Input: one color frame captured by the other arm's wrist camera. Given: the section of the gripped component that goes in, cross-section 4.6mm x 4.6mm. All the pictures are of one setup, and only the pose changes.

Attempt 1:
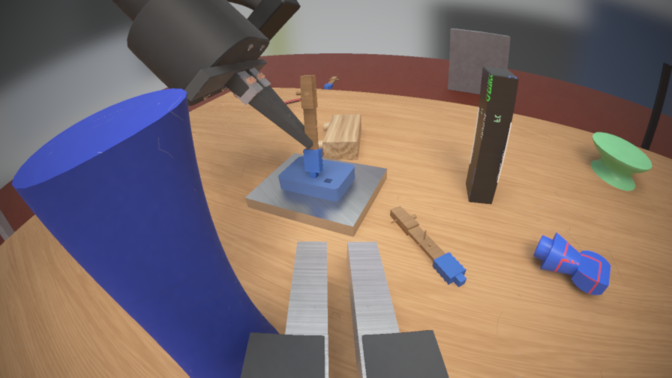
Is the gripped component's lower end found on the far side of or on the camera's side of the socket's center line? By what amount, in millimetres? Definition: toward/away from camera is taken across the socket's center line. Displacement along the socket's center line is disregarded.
Far side, 6.1 mm
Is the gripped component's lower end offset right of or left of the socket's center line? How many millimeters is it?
Left, 8.9 mm
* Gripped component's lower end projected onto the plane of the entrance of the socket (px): (314, 177)

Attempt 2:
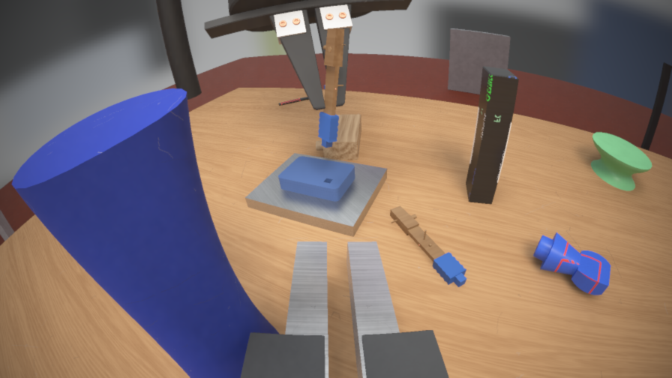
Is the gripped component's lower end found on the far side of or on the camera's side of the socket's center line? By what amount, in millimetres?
Camera's side, 8.4 mm
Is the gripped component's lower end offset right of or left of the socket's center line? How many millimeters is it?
Right, 1.4 mm
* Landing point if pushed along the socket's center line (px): (331, 187)

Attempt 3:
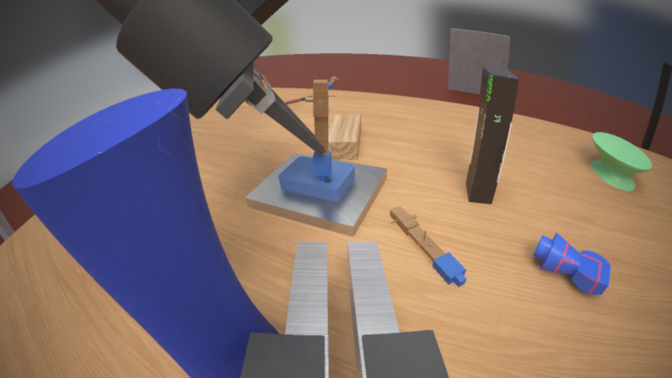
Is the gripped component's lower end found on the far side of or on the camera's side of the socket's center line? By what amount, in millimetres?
Far side, 2.6 mm
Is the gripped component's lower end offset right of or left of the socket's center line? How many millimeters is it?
Left, 3.4 mm
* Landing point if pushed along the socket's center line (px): (322, 179)
